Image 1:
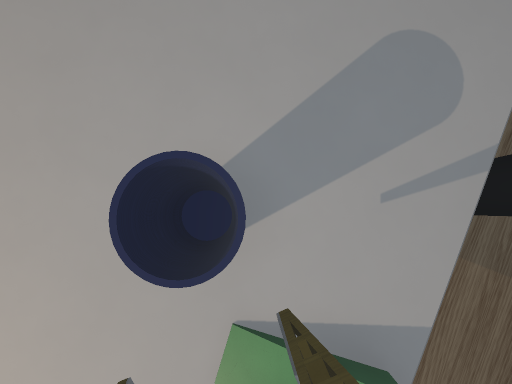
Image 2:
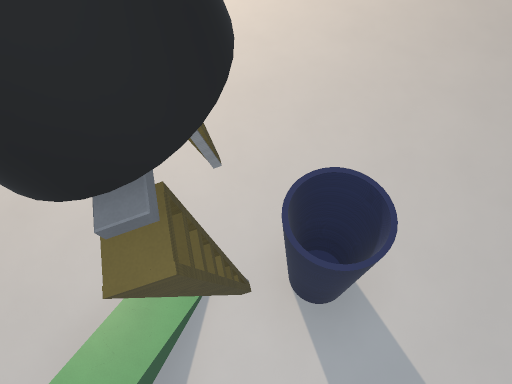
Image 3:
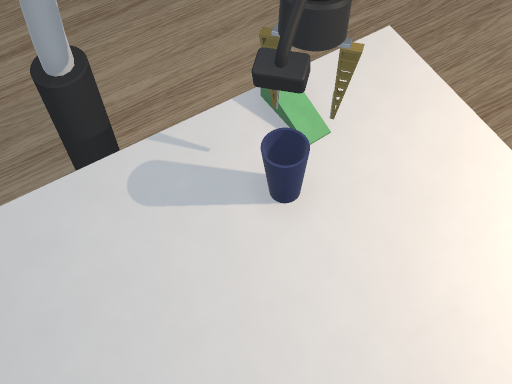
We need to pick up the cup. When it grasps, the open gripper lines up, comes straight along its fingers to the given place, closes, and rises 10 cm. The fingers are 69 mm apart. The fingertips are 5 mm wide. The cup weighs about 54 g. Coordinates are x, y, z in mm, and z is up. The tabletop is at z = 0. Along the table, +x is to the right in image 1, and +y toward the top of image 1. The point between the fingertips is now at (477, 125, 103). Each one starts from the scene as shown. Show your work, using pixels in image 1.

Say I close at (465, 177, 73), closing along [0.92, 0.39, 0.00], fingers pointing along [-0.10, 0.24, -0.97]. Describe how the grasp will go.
Open fingertips: (132, 253) and (252, 202)
Their height above the table: 73 mm
Way in: clear.
The fingers overlap it by 30 mm from their tips.
Width at the pads: 57 mm
Once gripped, the pads press on it about 20° from head-on.
Weight: about 54 g
Center of mass: (196, 216)
The pads can hold that.
Answer: It's held firmly, and lifts cleanly.

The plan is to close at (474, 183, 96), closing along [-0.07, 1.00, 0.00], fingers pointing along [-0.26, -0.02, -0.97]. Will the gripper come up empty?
Open fingertips: (199, 145) and (208, 292)
Their height above the table: 96 mm
Way in: clear.
The fingers overlap it by 6 mm from their tips.
Width at the pads: 58 mm
Once gripped, the pads press on it about 10° from head-on.
Weight: about 54 g
Center of mass: (196, 216)
The pads can hold that.
Answer: No.

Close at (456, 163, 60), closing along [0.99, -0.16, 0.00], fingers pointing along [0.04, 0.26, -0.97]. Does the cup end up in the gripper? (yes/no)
Open fingertips: (120, 242) and (240, 261)
Their height above the table: 60 mm
Way in: clear.
The fingers overlap it by 42 mm from their tips.
They meet a corner or a slope.
That's too steep for friction to hold.
Answer: no

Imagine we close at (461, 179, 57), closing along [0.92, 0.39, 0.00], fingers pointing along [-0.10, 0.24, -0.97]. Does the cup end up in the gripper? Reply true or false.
Open fingertips: (134, 246) and (245, 198)
Their height above the table: 57 mm
Way in: clear.
The fingers overlap it by 46 mm from their tips.
Width at the pads: 57 mm
Once gripped, the pads press on it about 15° from head-on.
Weight: about 54 g
Center of mass: (196, 216)
The pads can hold that.
Answer: true

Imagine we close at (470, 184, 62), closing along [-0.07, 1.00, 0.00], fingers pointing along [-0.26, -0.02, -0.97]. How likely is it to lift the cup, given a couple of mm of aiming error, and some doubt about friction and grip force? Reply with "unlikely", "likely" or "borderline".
Open fingertips: (201, 153) and (209, 276)
Their height above the table: 62 mm
Way in: clear.
The fingers overlap it by 41 mm from their tips.
Width at the pads: 54 mm
Once gripped, the pads press on it about 20° from head-on.
Weight: about 54 g
Center of mass: (196, 216)
The pads can hold that.
Answer: likely

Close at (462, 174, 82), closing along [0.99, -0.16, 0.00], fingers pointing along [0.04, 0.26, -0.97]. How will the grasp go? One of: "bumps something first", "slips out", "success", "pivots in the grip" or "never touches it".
Open fingertips: (116, 224) and (250, 246)
Their height above the table: 82 mm
Way in: clear.
The fingers overlap it by 21 mm from their tips.
Width at the pads: 57 mm
Once gripped, the pads press on it about 20° from head-on.
Weight: about 54 g
Center of mass: (196, 216)
The pads can hold that.
Answer: success
